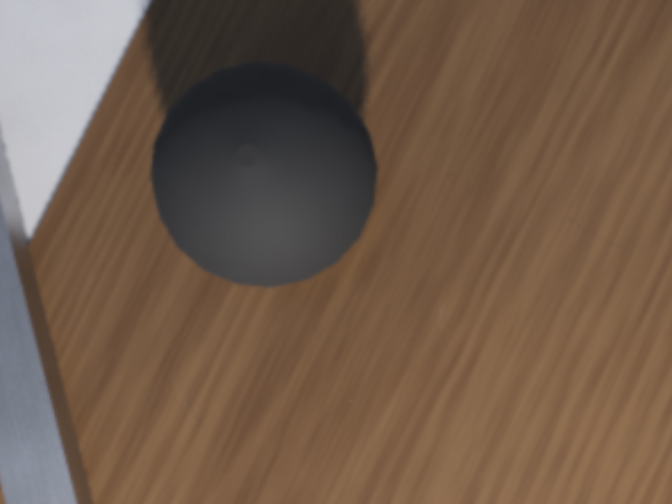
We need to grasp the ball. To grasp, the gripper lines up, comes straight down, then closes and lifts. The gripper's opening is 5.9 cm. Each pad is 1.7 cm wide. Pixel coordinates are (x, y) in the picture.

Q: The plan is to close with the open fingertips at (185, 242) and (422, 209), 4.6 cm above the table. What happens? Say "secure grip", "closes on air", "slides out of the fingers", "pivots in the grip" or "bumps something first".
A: bumps something first
